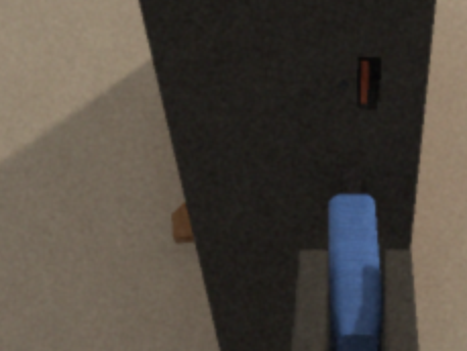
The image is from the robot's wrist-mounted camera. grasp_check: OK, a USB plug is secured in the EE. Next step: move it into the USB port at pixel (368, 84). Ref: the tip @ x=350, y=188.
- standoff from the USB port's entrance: 1.3 mm
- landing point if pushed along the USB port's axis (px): x=350, y=185
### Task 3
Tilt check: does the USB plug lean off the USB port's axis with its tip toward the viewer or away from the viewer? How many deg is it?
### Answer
0 degrees
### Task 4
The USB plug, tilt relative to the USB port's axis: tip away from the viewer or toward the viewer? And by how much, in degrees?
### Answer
0 degrees
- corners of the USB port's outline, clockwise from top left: x=357, y=56, x=381, y=57, x=379, y=110, x=356, y=110
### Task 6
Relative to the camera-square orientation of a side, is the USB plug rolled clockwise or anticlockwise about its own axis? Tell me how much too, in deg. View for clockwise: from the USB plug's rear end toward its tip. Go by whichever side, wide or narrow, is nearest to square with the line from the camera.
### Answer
1 degree clockwise
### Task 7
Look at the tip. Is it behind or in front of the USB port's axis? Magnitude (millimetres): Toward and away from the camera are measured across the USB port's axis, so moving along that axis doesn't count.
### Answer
26.5 mm behind
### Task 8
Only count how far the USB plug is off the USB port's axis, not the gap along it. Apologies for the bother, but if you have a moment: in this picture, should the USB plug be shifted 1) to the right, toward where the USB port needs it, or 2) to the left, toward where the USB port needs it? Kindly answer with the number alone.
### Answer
1
